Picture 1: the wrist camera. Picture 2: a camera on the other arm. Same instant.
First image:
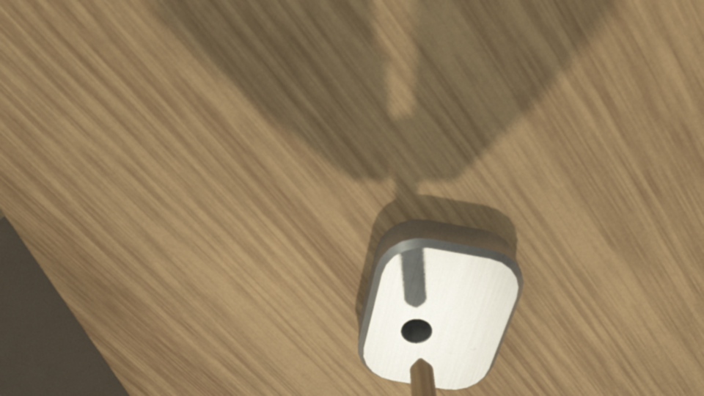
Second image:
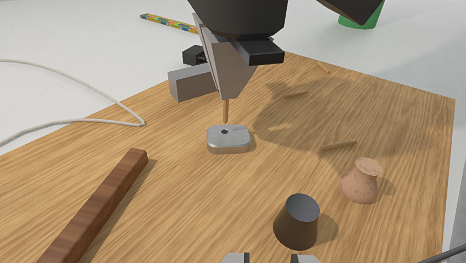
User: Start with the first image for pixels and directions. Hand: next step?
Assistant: It's lined up and straight, so guide it straight in.
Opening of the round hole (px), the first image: (416, 331)
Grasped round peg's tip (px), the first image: (420, 360)
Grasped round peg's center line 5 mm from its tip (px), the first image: (422, 378)
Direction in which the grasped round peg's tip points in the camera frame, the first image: [0.04, -0.45, 0.89]
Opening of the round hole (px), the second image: (224, 131)
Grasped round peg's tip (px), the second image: (225, 123)
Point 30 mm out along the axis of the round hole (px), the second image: (225, 102)
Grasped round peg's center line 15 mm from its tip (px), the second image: (225, 109)
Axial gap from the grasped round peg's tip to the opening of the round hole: 9.1 mm
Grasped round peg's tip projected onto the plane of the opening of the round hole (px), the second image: (225, 131)
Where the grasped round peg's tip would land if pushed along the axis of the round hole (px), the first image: (417, 330)

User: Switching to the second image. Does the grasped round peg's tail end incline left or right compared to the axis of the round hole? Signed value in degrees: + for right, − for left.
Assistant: 0
